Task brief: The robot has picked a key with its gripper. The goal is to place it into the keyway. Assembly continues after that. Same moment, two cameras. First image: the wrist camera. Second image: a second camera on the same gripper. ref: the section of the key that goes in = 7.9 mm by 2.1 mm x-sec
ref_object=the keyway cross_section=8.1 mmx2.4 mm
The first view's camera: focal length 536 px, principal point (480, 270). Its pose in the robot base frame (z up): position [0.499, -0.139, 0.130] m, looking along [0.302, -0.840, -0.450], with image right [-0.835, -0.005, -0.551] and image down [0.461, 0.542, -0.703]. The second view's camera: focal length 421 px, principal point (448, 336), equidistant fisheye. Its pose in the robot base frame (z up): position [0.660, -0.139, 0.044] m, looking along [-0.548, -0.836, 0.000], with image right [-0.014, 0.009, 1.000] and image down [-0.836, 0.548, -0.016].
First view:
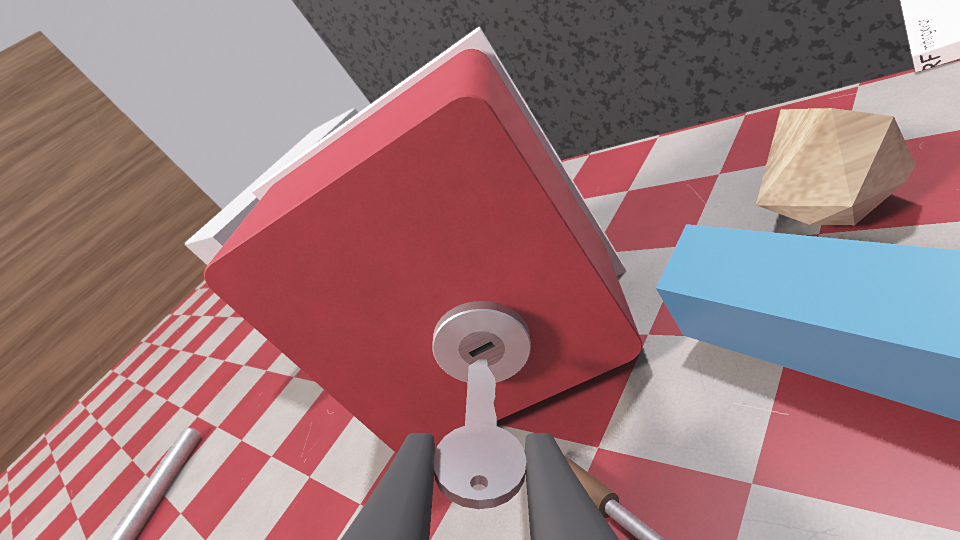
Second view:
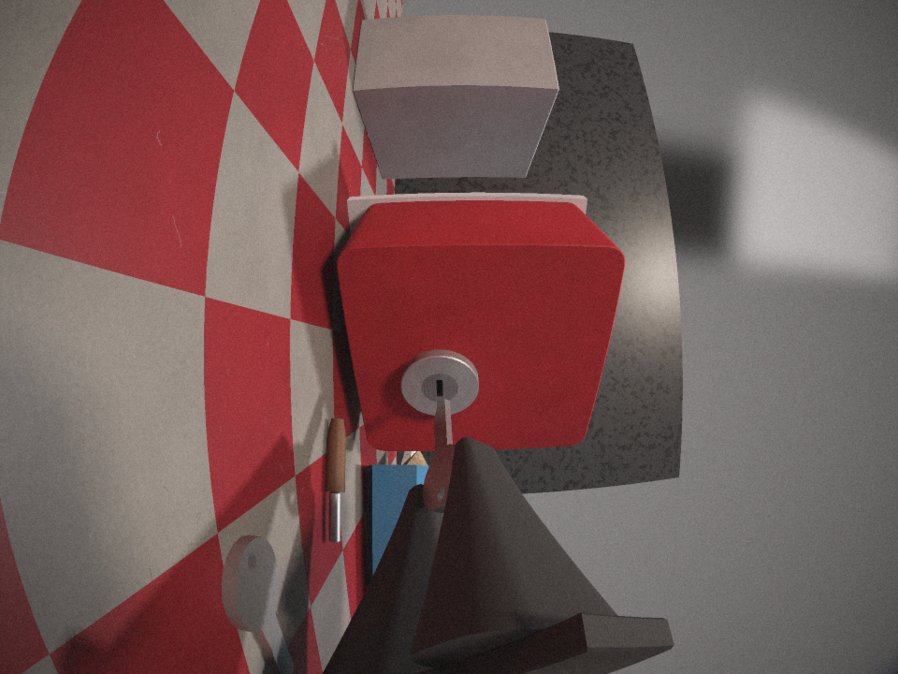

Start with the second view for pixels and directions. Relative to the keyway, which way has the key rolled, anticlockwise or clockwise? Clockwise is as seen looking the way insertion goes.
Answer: clockwise
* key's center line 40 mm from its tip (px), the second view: (445, 490)
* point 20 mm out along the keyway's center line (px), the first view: (481, 399)
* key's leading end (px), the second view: (441, 401)
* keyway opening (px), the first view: (481, 349)
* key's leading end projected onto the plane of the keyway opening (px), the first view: (482, 347)
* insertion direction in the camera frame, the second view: [-0.01, -0.55, 0.84]
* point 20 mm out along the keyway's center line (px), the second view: (439, 425)
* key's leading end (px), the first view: (482, 362)
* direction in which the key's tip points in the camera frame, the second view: [-0.05, -0.55, 0.84]
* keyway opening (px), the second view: (439, 388)
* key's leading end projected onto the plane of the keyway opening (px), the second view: (441, 389)
